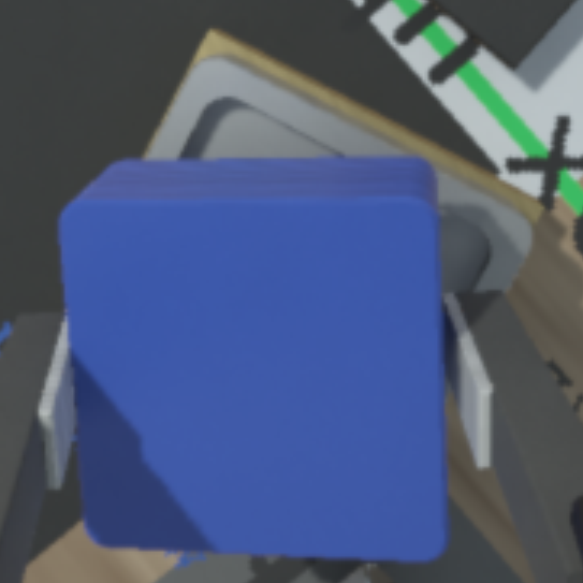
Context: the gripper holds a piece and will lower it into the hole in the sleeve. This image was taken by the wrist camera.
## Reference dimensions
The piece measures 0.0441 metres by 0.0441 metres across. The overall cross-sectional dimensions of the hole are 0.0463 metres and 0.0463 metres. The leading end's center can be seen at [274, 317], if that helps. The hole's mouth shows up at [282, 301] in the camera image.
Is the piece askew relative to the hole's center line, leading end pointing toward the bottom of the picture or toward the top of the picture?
Up
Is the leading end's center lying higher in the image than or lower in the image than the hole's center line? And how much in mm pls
1.2 mm higher
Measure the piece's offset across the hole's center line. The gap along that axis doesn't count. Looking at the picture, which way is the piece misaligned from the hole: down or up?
Up
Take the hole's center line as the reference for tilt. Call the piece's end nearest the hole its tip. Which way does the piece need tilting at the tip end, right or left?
Left
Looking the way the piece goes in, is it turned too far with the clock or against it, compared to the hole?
Against it
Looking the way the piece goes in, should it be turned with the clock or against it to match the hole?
With it
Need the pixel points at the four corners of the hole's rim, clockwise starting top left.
[215, 86], [502, 239], [349, 516], [71, 361]
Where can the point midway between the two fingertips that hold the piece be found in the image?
[261, 337]
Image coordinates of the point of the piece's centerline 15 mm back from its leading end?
[258, 364]
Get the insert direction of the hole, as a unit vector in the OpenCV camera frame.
[0.11, -0.04, 0.99]
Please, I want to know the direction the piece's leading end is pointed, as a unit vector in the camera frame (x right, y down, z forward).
[0.16, -0.16, 0.97]
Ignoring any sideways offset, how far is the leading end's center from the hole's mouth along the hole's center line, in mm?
Hard to tell when looking along the axis: roughly 0 to 17 mm. A side view would help.
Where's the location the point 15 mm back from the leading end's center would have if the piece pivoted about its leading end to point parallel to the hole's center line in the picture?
[265, 350]
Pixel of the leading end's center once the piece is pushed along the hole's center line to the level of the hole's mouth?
[280, 293]
